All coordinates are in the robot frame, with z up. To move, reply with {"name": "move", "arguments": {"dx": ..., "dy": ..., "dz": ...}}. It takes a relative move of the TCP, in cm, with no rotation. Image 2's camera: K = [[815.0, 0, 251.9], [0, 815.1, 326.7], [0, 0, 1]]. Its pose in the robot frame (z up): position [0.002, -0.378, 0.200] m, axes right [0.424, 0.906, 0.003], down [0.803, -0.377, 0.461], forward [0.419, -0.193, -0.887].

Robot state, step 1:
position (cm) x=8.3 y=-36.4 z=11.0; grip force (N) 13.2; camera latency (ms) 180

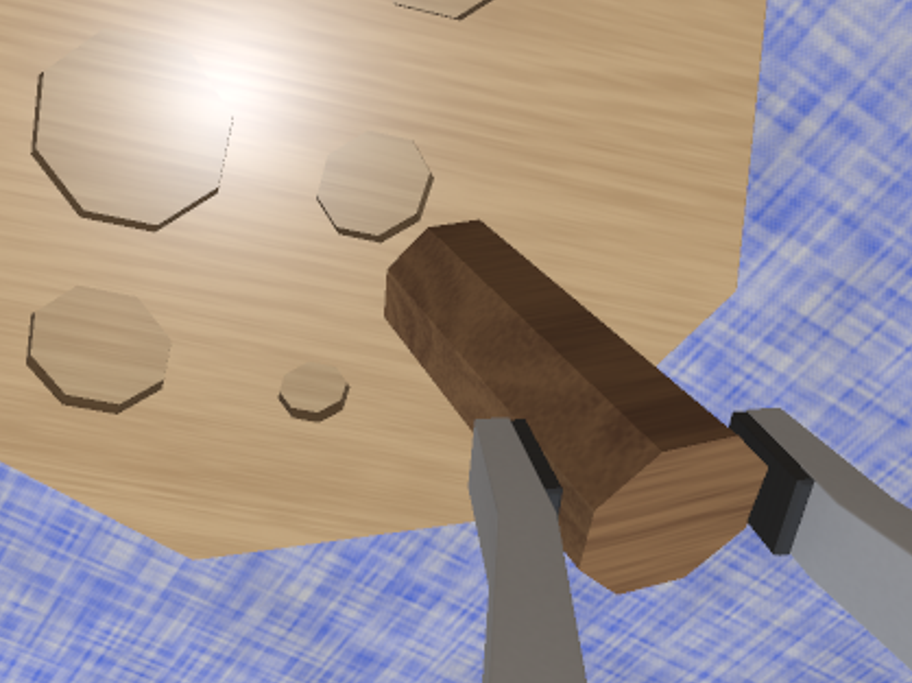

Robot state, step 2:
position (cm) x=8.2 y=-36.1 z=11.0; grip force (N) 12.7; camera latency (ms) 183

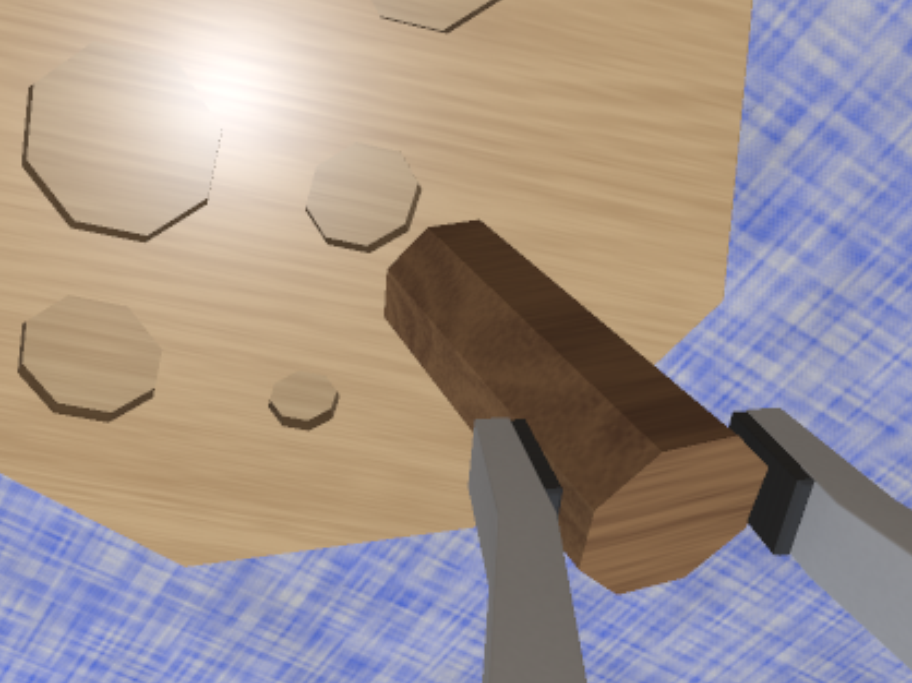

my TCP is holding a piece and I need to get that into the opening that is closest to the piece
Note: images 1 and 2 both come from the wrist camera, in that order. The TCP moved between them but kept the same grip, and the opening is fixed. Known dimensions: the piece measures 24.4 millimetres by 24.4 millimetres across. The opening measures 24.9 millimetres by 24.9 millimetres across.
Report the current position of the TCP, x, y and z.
x=8.2 y=-36.1 z=11.0

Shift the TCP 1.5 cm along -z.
{"name": "move", "arguments": {"dx": 0.0, "dy": 0.0, "dz": -1.5}}

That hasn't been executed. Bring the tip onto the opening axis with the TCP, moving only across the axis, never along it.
{"name": "move", "arguments": {"dx": -0.7, "dy": -0.9, "dz": 0.0}}
